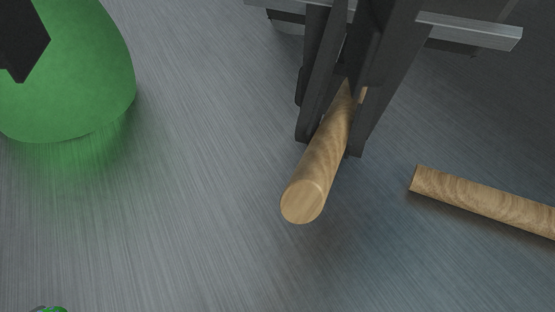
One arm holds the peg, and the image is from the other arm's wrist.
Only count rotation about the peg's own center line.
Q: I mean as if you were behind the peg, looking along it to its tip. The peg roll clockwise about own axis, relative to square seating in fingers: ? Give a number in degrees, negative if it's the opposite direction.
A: -17

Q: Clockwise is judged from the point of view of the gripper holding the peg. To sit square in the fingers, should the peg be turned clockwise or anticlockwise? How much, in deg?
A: 17° clockwise
